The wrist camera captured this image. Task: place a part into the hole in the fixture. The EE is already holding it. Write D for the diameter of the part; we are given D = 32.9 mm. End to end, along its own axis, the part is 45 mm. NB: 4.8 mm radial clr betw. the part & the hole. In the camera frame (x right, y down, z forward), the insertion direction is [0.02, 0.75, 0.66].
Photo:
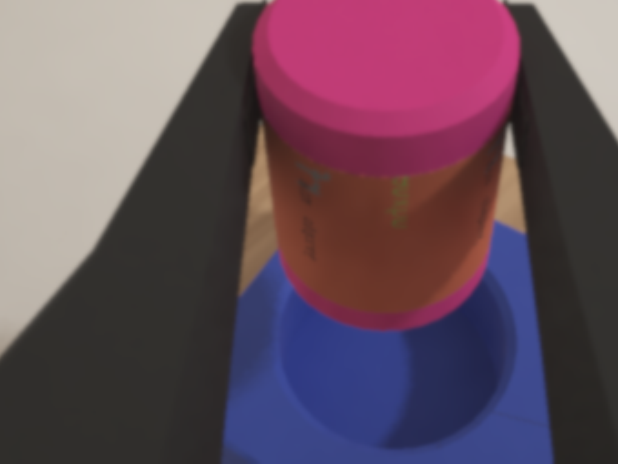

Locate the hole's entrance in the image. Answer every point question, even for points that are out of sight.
(392, 327)

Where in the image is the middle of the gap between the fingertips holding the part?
(384, 20)

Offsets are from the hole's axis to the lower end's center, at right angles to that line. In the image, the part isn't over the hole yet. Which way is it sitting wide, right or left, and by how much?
Left, 2 mm

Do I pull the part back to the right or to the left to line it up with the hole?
right

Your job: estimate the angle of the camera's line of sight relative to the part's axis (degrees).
35

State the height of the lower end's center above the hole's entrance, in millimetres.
32

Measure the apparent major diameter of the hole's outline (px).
230

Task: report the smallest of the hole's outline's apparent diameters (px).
212

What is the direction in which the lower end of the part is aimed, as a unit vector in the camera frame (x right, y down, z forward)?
[0.02, 0.75, 0.66]

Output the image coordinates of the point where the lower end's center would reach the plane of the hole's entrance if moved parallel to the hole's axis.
(381, 344)

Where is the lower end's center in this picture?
(382, 240)

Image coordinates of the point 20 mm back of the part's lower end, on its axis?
(383, 158)

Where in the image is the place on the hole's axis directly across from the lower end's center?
(395, 222)

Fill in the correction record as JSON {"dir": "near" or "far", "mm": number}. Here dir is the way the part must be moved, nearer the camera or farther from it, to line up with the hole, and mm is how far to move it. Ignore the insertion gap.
{"dir": "far", "mm": 3}
